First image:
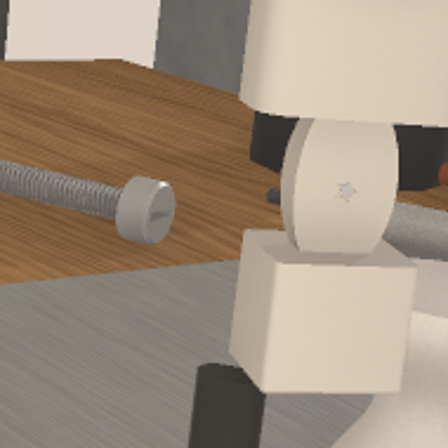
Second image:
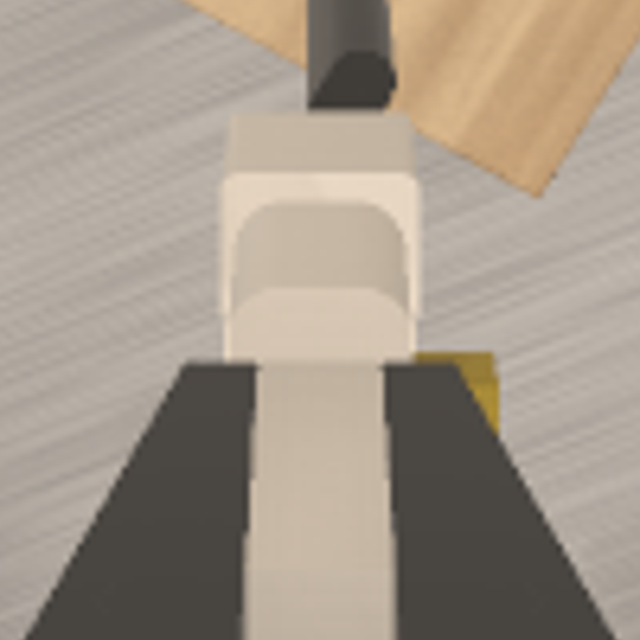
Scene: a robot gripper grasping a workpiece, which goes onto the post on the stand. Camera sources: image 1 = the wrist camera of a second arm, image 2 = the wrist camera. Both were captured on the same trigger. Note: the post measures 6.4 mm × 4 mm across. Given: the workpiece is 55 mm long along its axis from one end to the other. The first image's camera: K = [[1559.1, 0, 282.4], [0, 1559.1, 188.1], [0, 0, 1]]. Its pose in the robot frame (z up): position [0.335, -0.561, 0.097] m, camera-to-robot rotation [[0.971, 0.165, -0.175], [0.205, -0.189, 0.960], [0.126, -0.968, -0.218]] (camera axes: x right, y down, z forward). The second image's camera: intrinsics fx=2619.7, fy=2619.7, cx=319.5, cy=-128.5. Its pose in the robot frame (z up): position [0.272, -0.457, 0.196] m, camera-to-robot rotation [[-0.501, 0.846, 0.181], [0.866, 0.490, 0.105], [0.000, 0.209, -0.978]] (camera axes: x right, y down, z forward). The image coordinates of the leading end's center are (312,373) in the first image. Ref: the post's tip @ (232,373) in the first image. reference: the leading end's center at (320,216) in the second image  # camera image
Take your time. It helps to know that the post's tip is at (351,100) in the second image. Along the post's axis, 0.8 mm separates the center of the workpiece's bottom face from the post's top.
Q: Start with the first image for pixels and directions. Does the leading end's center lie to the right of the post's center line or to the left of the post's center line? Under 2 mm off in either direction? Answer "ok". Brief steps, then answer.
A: Leading end at (312,373), post at (232,373)
Gap along the axis ≈ 0.8 mm
Pushed straight on, it lands at (311,381)
Its miss has a component of 79.3 px to the right
Scale that way ≈ 11.34 px/mm
Offset = 79.3 / 11.34 = 7.0 mm
So: right

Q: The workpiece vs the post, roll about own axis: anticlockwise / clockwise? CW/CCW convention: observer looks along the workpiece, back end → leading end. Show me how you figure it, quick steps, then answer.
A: Across its leading end, its midline runs from (243,372) to (380,374)
Matched to the post, that would run from (241,359) to (384,387)
So it's rolled about 30° anticlockwise
So: anticlockwise
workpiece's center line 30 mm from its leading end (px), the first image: (359,37)
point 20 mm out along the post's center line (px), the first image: (260,152)
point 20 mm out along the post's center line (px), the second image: (355,217)
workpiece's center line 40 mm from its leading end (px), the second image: (320,530)
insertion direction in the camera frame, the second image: [0.00, -0.21, 0.98]
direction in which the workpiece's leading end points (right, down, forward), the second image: [0.00, -0.21, 0.98]
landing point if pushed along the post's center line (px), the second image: (320,212)
